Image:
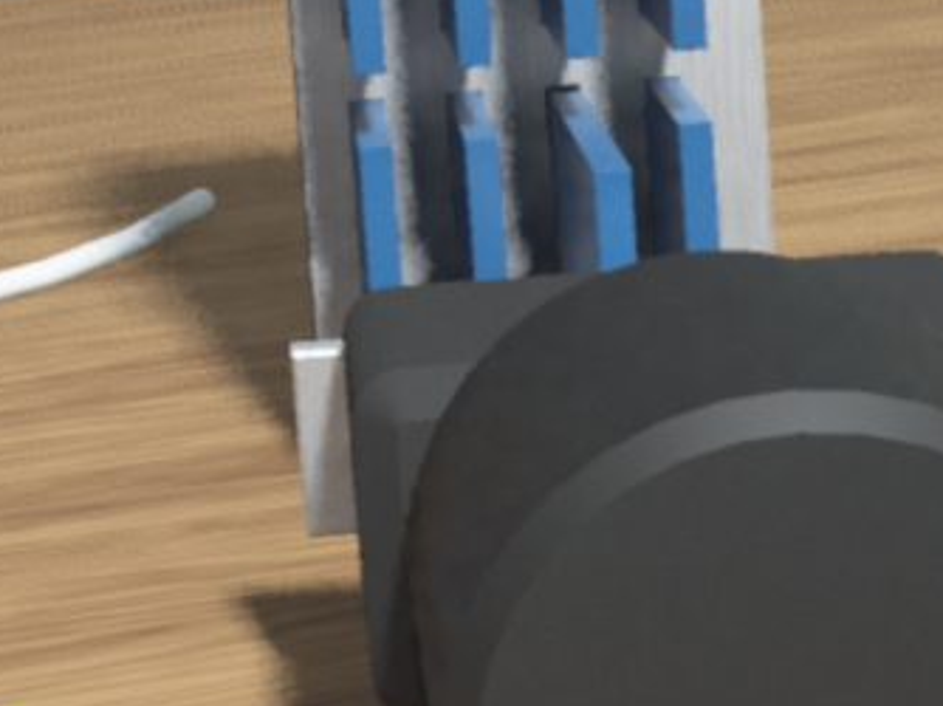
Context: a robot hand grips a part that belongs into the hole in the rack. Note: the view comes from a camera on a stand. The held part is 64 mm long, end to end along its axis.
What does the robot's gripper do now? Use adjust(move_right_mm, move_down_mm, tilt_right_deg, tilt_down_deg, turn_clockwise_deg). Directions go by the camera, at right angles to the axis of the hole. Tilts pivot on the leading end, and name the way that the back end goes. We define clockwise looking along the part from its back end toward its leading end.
adjust(0.0, 0.0, 0, 0, 0)
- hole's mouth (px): (573, 255)
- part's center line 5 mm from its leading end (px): (580, 269)
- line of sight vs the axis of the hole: 14°
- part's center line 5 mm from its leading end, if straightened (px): (580, 269)
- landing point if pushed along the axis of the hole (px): (573, 255)
